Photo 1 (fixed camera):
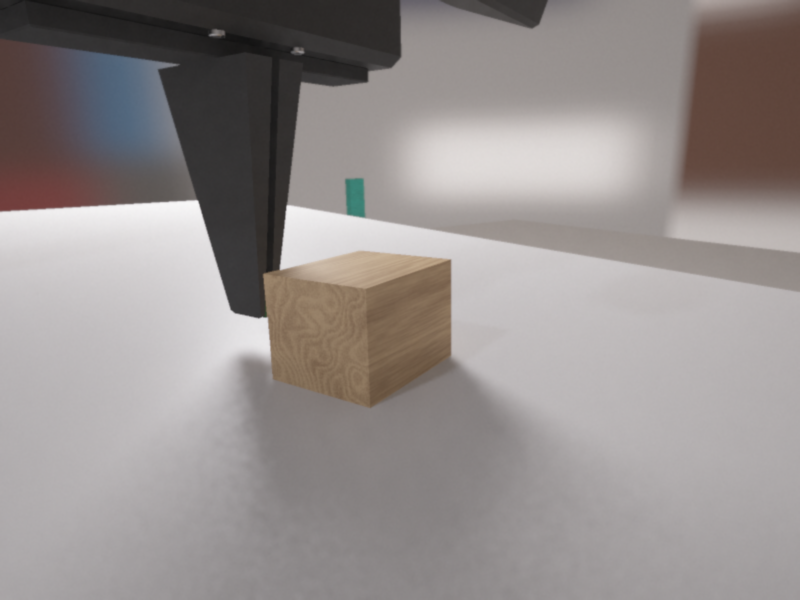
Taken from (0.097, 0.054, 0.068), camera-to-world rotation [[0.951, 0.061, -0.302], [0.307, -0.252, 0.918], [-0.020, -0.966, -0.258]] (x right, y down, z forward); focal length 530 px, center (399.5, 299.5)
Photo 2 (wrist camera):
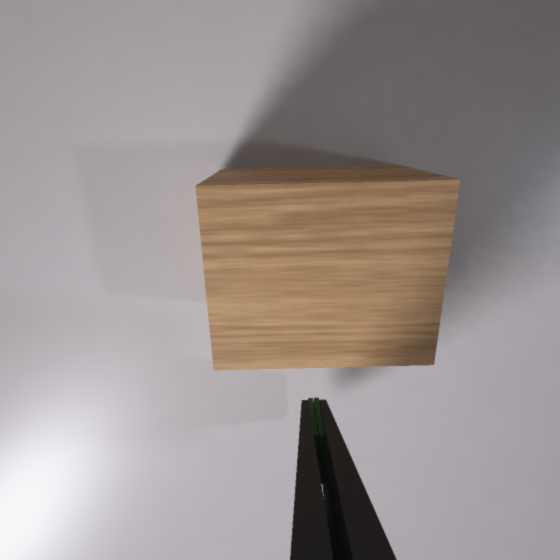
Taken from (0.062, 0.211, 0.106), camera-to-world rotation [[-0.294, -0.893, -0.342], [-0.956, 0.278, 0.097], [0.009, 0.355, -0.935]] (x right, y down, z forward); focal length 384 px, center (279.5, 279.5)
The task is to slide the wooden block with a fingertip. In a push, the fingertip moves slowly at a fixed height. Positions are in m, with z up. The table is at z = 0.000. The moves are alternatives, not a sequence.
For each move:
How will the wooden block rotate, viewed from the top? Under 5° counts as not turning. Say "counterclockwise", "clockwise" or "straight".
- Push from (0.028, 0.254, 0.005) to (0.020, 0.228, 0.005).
counterclockwise
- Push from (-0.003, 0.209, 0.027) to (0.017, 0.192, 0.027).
counterclockwise
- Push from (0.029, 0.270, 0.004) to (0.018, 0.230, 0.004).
counterclockwise
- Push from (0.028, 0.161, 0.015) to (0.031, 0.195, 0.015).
straight
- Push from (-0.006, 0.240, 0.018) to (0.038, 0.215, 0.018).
clockwise
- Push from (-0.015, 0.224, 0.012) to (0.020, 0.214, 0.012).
straight
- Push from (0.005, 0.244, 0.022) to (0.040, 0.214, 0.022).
clockwise
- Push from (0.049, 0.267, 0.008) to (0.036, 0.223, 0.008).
straight
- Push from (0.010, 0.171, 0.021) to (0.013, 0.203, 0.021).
clockwise
